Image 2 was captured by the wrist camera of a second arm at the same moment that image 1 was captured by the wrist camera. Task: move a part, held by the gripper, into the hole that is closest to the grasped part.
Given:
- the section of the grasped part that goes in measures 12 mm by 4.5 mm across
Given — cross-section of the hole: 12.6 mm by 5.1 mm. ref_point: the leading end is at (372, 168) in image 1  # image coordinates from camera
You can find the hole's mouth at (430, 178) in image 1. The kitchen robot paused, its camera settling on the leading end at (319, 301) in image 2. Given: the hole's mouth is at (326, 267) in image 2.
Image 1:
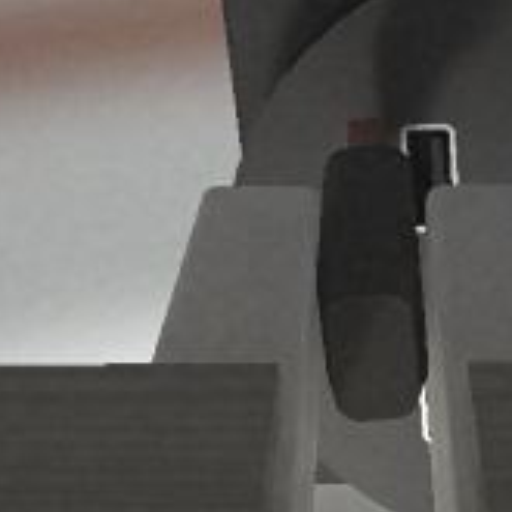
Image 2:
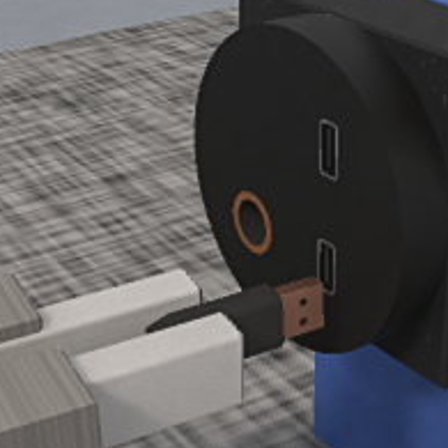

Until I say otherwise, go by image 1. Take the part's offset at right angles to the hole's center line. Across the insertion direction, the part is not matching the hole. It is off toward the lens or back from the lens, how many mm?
Toward the lens, 2.6 mm.

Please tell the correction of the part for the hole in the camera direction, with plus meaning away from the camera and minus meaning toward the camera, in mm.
+2.6 mm

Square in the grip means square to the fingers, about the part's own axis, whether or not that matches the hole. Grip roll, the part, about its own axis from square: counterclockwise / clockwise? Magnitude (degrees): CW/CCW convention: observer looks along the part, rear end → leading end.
Counterclockwise, 5°

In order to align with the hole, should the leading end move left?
No

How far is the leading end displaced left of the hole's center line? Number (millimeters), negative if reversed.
6.8

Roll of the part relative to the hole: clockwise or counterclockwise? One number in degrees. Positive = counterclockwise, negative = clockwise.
1

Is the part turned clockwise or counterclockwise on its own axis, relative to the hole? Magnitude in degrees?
Counterclockwise, 1°

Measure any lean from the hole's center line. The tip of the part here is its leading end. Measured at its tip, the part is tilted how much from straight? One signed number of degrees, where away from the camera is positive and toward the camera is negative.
+4°

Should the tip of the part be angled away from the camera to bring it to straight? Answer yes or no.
no
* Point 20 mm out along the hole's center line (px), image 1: (413, 257)
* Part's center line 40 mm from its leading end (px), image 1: (372, 340)
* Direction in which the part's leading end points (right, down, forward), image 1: [-0.02, -0.37, 0.93]
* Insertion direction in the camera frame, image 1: [0.11, -0.41, 0.91]
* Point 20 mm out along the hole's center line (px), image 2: (259, 291)
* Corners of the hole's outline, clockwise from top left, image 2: (320, 240), (333, 247), (332, 293), (319, 285)
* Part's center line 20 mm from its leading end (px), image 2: (244, 324)
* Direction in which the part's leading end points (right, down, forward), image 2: [0.87, -0.23, 0.44]
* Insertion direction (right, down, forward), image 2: [0.80, -0.24, 0.55]
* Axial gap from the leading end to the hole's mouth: 6.8 mm
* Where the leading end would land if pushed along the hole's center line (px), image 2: (341, 292)
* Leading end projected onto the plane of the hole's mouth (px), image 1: (379, 144)
